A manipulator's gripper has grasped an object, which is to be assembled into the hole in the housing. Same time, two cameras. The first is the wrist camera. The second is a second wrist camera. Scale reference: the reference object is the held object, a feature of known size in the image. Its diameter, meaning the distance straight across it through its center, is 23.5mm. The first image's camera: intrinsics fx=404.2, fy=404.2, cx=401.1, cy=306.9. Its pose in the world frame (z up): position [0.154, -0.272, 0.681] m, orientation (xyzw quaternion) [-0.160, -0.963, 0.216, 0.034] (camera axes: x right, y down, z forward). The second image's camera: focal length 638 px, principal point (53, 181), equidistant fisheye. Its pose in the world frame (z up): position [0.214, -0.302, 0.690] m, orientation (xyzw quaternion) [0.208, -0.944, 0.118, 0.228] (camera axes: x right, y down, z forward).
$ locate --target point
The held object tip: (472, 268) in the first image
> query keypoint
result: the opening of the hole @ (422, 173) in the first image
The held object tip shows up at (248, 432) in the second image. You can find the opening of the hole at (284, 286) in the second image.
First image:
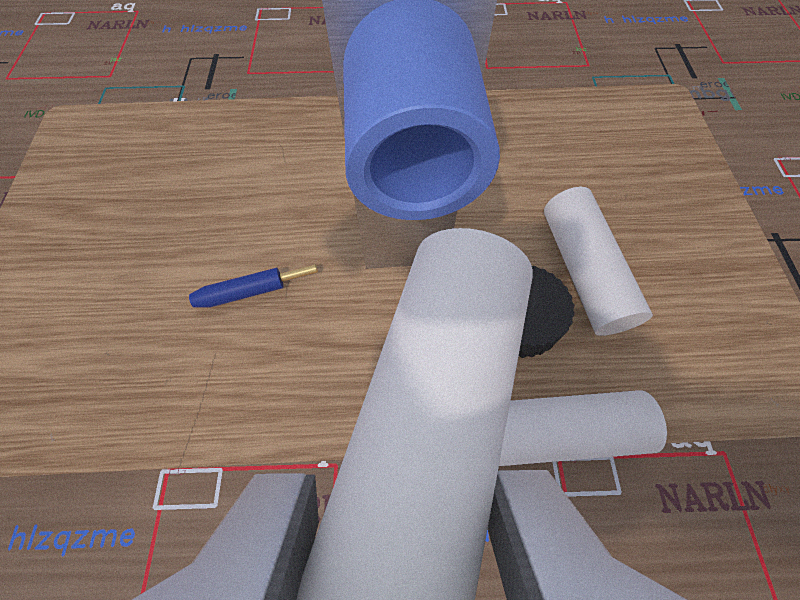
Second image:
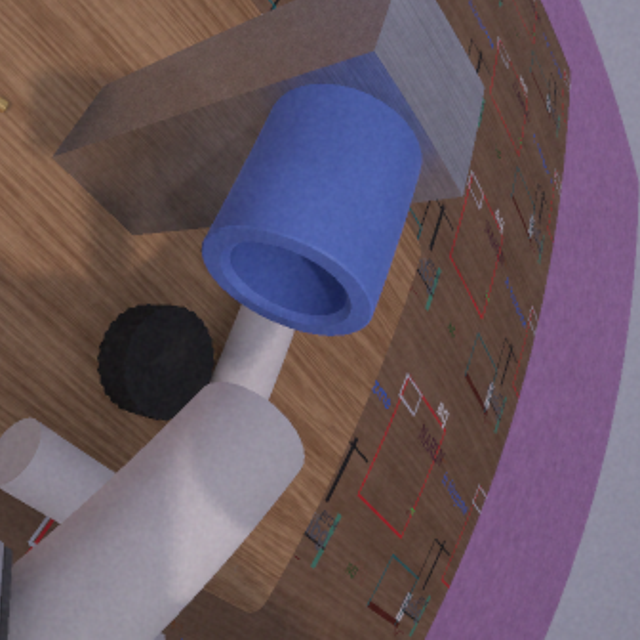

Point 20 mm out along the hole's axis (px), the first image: (431, 245)
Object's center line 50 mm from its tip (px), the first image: (400, 540)
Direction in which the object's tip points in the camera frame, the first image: [0.29, -0.84, 0.46]
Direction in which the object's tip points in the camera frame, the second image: [0.72, -0.45, 0.53]
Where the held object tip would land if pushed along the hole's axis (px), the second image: (307, 309)
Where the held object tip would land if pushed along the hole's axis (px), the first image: (455, 168)

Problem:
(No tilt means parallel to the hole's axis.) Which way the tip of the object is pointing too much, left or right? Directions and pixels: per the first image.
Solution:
It points too much to the right.

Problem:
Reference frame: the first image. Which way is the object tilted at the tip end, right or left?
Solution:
Right

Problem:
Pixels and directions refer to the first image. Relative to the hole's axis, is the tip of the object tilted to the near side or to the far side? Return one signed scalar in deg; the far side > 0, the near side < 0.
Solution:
7.5

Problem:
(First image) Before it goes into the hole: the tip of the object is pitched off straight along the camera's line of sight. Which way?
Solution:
Away from the lens

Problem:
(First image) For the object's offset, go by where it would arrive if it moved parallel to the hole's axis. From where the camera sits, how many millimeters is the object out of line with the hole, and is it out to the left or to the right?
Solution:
7.6 mm, to the right

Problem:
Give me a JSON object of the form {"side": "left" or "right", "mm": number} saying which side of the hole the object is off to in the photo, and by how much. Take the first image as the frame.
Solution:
{"side": "right", "mm": 7.6}
